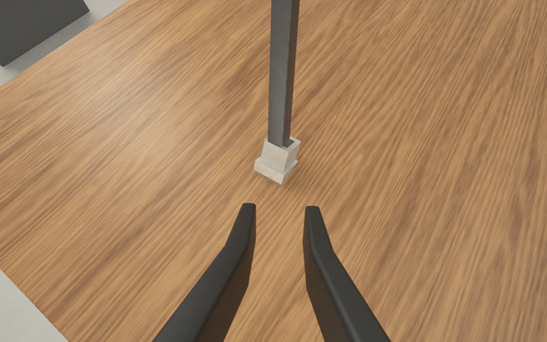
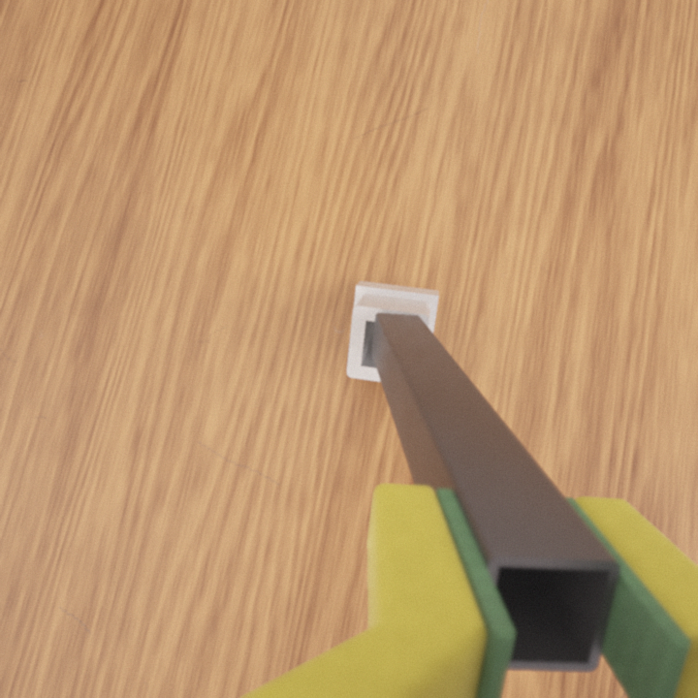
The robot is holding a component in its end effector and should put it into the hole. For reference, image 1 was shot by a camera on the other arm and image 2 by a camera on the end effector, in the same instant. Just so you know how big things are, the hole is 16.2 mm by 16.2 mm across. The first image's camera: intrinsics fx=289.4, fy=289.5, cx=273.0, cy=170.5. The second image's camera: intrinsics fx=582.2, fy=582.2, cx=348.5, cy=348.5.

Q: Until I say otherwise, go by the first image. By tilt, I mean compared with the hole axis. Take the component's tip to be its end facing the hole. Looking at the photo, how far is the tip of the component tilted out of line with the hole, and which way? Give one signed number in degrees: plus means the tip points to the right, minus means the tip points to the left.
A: 11°
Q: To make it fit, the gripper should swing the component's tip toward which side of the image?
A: Left
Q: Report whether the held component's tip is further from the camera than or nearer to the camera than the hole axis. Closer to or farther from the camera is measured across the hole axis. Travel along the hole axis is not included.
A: Nearer
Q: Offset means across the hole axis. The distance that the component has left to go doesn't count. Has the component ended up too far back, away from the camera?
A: No
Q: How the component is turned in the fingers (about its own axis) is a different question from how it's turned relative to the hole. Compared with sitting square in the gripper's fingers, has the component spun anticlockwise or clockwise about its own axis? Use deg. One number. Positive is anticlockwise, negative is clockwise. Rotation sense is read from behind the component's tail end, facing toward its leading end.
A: +1
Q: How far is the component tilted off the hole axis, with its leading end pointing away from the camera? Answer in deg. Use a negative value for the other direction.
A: -2
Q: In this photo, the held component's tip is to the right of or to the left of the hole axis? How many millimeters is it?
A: Left, 4.0 mm
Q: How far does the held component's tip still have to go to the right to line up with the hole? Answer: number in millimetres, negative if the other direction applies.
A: +4.0
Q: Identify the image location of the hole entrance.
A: (283, 140)
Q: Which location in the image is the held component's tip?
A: (278, 139)
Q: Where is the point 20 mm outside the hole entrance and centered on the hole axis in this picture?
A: (289, 120)
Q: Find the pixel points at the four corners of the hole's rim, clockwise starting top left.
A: (271, 140), (279, 133), (295, 141), (287, 148)
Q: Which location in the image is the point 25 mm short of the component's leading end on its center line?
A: (280, 112)
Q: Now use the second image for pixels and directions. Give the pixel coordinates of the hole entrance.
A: (387, 346)
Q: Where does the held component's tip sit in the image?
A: (395, 336)
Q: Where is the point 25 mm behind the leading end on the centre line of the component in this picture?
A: (407, 356)
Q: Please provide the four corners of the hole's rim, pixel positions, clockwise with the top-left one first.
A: (365, 320), (414, 326), (408, 372), (360, 366)
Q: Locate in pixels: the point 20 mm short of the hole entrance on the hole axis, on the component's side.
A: (381, 364)
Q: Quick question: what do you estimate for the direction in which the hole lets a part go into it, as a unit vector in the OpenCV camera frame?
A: [0.15, -0.28, 0.95]
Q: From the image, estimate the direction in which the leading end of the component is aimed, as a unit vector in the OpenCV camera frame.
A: [-0.05, -0.26, 0.96]
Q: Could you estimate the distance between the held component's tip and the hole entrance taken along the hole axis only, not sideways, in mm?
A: 1.8 mm
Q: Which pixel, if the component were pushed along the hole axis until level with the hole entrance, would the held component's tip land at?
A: (396, 334)
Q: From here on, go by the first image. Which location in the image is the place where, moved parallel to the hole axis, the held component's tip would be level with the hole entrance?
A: (278, 141)
